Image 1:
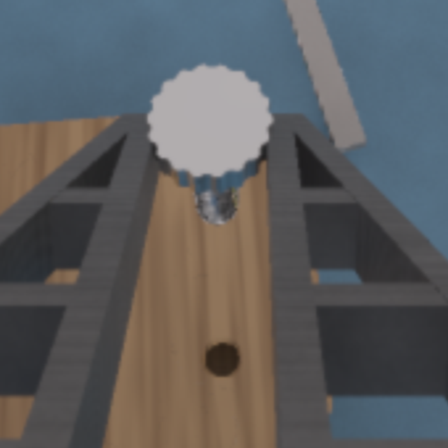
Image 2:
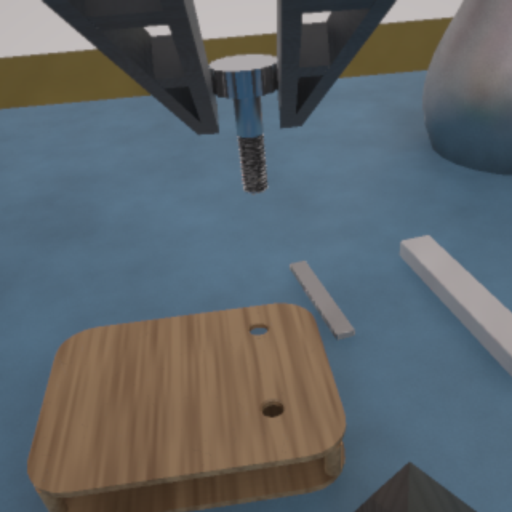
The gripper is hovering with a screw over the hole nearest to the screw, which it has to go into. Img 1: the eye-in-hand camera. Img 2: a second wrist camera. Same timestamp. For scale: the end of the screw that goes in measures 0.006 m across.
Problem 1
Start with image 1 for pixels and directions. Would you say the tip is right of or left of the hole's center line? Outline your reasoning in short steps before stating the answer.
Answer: Tip at [217, 205], hole at [222, 358]
Gap along the axis ≈ 66.4 mm
Pushed straight in, it lands at [227, 323]
Its miss has a component of 5.3 px right
Scale that way ≈ 5.04 px/mm
Offset = 5.3 / 5.04 = 1.1 mm
So: Right
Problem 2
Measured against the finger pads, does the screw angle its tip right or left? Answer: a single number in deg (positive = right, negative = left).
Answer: 0
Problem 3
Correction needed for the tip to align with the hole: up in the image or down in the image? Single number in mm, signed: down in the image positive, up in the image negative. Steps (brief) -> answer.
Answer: Tip at [217, 205], hole at [222, 358]
Gap along the axis ≈ 66.4 mm
Pushed straight in, it lands at [227, 323]
Its miss has a component of 34.1 px up in the image
Scale that way ≈ 5.26 px/mm
Offset = 34.1 / 5.26 = 6.5 mm
So: +6.5
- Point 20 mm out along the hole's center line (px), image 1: [218, 333]
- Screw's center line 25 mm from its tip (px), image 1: [210, 124]
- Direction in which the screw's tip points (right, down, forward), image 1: [0.00, 0.56, 0.83]
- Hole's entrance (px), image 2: [272, 407]
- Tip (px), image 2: [255, 189]
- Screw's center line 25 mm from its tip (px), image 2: [244, 69]
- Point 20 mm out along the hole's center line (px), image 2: [267, 358]
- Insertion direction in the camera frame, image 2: [0.06, 0.74, 0.67]
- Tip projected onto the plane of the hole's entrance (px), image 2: [275, 392]
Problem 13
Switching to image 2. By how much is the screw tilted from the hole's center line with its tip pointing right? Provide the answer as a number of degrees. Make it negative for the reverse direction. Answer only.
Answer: 0
